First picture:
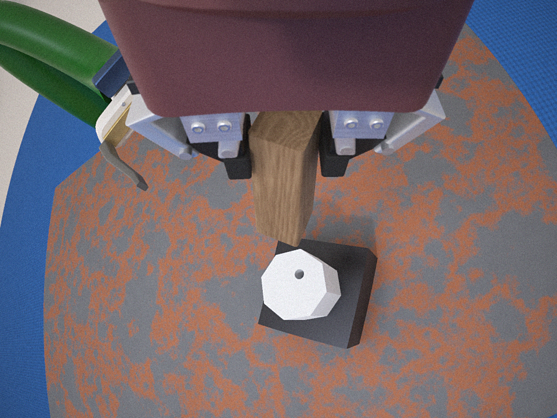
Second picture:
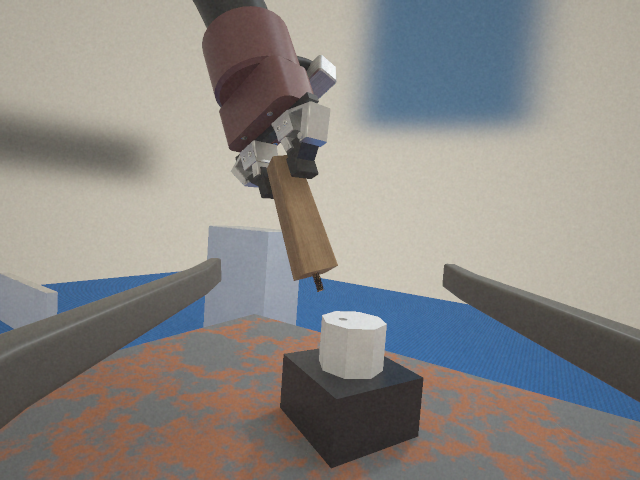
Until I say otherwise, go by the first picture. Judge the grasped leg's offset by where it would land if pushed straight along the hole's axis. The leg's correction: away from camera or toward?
Toward the camera.
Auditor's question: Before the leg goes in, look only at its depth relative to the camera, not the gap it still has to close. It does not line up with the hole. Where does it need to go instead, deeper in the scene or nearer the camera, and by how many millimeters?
Nearer the camera, 13 mm
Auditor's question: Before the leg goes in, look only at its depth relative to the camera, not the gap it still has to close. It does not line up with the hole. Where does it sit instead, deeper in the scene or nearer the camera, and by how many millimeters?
Deeper in the scene, 13 mm
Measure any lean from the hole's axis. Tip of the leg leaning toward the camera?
No
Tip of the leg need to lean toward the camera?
Yes
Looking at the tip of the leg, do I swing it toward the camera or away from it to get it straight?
Toward
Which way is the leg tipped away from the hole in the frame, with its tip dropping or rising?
dropping
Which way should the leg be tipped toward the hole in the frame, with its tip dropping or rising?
rising
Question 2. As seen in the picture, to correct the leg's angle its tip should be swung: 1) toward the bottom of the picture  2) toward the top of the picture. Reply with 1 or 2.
2
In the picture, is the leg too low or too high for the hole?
It's too high in the picture.
